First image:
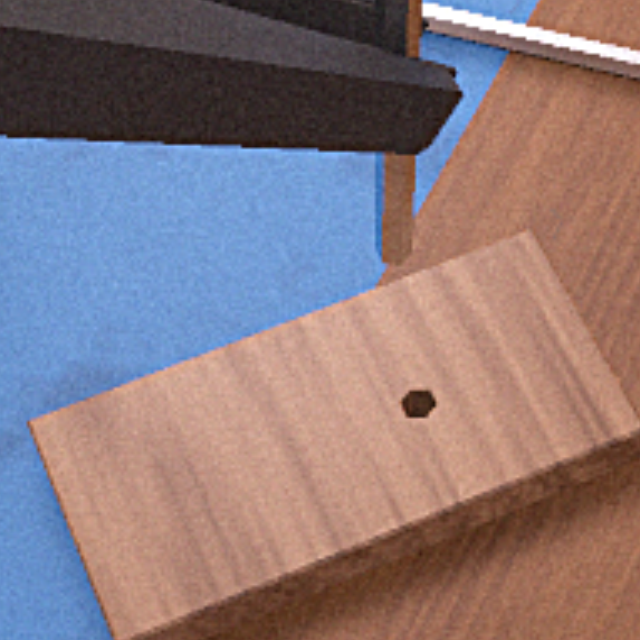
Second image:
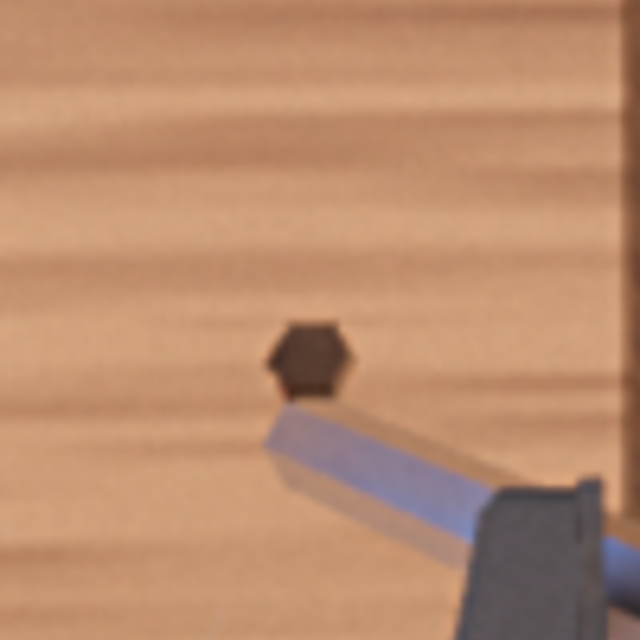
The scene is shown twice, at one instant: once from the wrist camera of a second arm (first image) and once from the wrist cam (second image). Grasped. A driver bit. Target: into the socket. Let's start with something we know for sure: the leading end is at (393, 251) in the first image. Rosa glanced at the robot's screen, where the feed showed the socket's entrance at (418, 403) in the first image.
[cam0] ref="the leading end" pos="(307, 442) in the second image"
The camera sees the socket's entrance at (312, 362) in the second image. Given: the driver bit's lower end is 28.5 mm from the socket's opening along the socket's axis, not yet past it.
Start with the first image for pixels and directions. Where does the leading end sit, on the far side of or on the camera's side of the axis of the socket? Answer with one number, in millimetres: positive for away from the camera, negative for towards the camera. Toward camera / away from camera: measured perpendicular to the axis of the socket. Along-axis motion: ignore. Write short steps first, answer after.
Leading end at (393, 251), socket at (418, 403)
Gap along the axis ≈ 28.5 mm
Pushed straight in, it lands at (418, 392)
Its miss has a component of 10.7 px away from the camera
Scale that way ≈ 6.8 px/mm
Offset = 10.7 / 6.8 = 1.6 mm
Answer: 1.6
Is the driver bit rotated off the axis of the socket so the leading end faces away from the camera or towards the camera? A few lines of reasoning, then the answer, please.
If it were straight, the driver bit would be seen about 38° from end-on
It's seen about 24° from end-on
Its tail end leans 38 - 24 = 14° towards the camera, so its leading end points away from the camera
Answer: away
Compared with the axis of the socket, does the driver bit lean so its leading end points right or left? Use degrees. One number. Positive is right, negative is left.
-4
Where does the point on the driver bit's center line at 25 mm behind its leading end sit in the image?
(395, 150)
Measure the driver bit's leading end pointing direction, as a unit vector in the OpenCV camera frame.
[-0.13, 0.32, 0.94]
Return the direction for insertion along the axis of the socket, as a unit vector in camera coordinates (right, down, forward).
[-0.01, 0.53, 0.85]
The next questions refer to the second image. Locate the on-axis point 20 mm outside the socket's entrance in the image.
(332, 425)
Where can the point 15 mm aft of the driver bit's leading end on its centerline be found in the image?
(424, 494)
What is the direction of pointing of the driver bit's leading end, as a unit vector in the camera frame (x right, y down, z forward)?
[-0.37, -0.08, 0.93]
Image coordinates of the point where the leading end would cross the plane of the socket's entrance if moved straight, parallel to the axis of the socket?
(282, 350)
